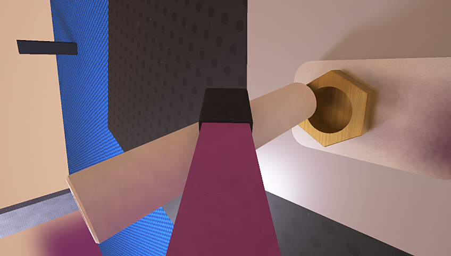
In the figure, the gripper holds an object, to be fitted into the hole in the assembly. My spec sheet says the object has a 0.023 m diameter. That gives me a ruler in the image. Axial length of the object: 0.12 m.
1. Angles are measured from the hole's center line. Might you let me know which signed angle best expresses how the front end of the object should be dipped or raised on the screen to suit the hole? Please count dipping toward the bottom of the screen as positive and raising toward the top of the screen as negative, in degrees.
+9°
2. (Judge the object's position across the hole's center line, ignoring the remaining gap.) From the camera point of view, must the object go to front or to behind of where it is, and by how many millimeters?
To front, 15 mm
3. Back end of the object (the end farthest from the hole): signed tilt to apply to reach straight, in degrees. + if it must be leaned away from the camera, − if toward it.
-5°
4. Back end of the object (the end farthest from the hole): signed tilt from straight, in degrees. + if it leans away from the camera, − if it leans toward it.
5°
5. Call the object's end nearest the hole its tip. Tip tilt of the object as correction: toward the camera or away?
As correction, the tip should be tilted 5° away from the camera.
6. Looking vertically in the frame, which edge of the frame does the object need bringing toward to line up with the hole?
The bottom edge
